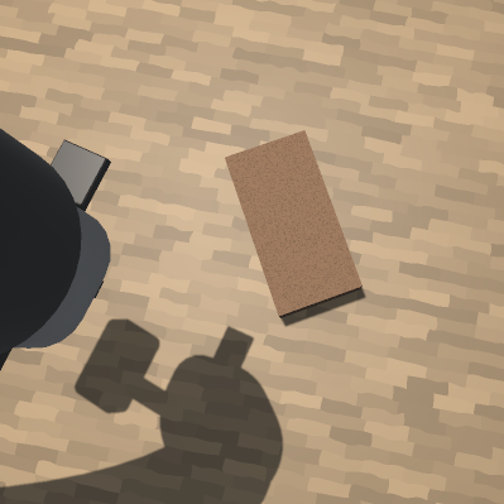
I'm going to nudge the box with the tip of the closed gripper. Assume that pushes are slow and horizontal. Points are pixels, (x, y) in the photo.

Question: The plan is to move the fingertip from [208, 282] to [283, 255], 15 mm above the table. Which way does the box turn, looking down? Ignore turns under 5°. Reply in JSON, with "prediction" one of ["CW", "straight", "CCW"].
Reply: {"prediction": "CCW"}
